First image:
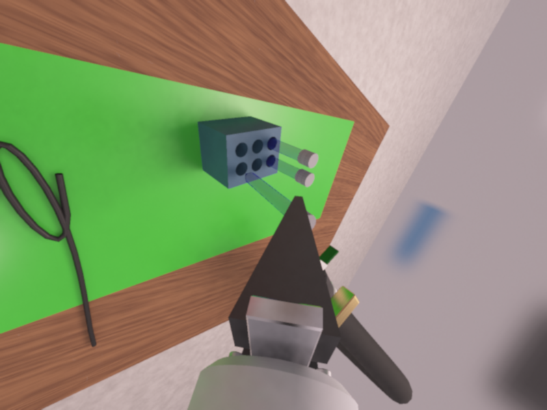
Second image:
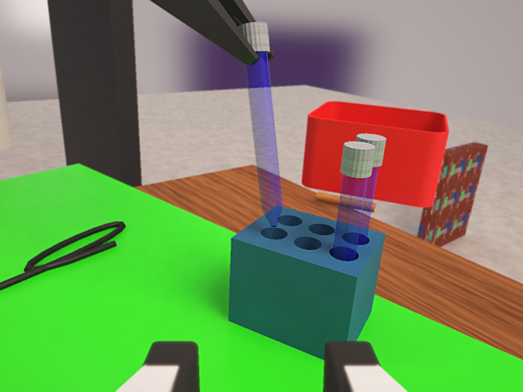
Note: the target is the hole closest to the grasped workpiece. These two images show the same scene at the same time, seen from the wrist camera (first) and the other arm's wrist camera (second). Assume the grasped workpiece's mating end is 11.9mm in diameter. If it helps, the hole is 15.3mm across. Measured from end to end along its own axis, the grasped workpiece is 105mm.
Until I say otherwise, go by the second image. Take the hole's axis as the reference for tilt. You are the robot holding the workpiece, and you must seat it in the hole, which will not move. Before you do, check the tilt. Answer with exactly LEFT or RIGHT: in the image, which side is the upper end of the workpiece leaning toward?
LEFT
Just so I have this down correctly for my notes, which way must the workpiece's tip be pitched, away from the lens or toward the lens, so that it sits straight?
Away
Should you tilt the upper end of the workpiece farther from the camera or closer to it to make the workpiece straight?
closer
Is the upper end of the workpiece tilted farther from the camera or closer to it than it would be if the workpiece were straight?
farther
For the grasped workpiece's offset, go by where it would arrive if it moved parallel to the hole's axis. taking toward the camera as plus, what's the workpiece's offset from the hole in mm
+4.5 mm
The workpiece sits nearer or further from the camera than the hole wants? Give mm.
Nearer, 4.5 mm.
